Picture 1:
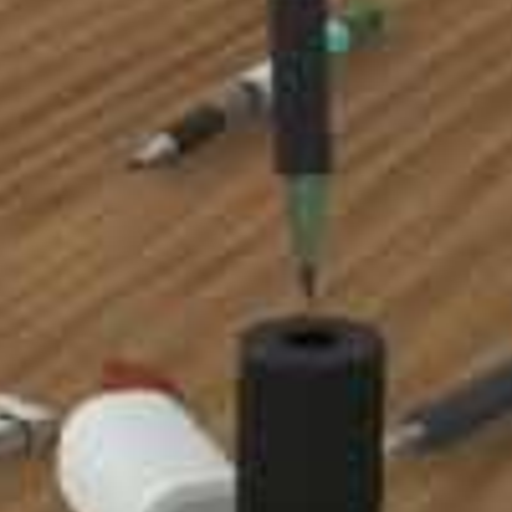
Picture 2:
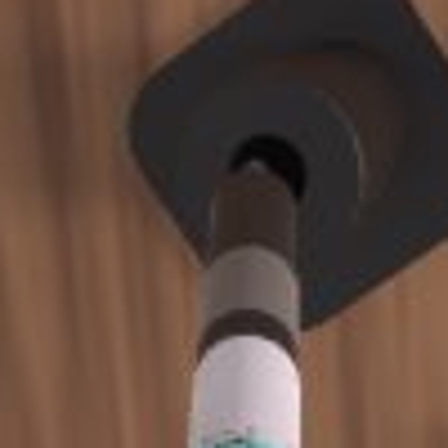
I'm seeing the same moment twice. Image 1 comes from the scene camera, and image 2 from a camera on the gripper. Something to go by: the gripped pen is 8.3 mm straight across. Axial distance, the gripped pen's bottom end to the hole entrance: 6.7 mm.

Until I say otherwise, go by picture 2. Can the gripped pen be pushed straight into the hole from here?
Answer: No. Swing the gripped pen's tail end 7.6 degrees to the left and 8.9 degrees toward the top of the picture, pivoting on its leading end. Move the gripped pen 2.0 mm toward the bottom of the picture. Then push it straight in.
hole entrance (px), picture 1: (312, 339)
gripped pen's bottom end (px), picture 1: (308, 299)
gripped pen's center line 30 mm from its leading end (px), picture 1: (300, 86)
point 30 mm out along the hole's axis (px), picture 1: (315, 136)
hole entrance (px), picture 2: (267, 176)
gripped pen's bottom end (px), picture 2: (255, 162)
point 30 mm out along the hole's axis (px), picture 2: (222, 210)
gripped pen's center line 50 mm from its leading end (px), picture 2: (249, 316)
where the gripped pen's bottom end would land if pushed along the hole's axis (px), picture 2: (264, 156)
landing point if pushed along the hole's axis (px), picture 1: (307, 343)
